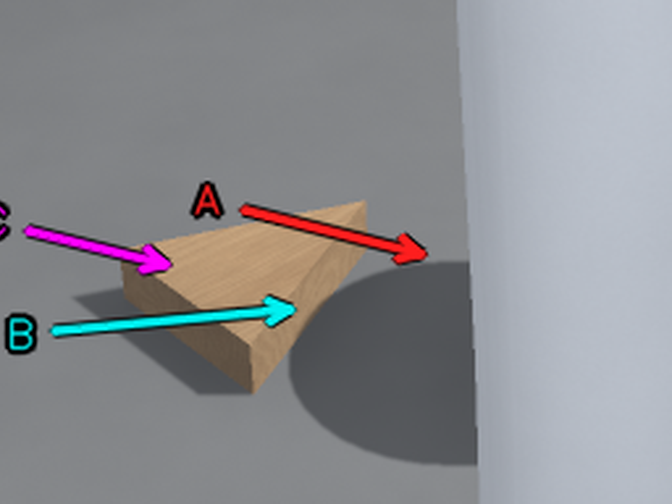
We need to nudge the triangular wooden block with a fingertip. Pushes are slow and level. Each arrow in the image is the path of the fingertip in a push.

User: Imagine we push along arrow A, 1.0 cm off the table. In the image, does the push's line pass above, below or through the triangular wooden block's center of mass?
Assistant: Above it

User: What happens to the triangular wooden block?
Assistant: It slides, and turns clockwise by about 25° (seen from above).
